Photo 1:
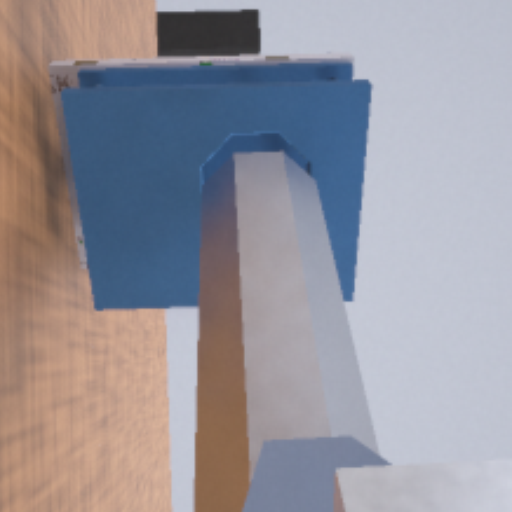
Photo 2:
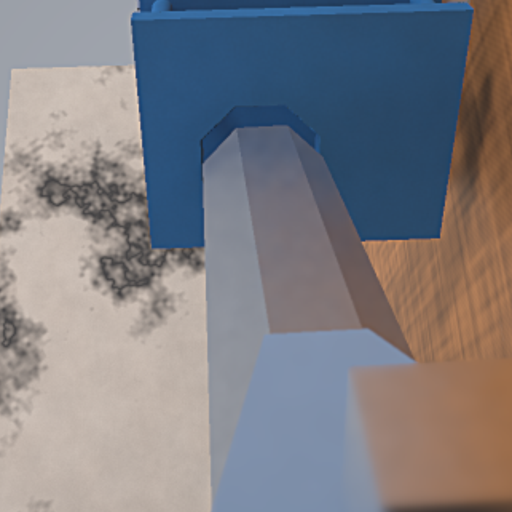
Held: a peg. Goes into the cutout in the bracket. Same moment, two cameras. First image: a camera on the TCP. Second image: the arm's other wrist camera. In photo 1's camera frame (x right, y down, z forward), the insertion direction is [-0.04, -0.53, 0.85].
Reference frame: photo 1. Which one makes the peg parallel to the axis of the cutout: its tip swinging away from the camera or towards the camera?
Away

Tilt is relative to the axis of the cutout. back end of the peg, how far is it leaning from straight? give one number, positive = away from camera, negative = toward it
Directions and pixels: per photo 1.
+9.4°
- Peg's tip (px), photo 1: (258, 203)
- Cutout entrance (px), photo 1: (256, 187)
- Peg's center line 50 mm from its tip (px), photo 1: (272, 341)
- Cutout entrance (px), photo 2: (260, 159)
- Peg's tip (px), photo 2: (263, 183)
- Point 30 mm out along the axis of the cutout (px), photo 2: (270, 230)
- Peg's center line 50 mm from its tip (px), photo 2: (287, 292)
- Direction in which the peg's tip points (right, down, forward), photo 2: [-0.04, -0.38, 0.92]
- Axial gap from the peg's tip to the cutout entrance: 11.2 mm
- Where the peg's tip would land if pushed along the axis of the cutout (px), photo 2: (260, 159)
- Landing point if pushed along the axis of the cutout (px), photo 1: (256, 187)
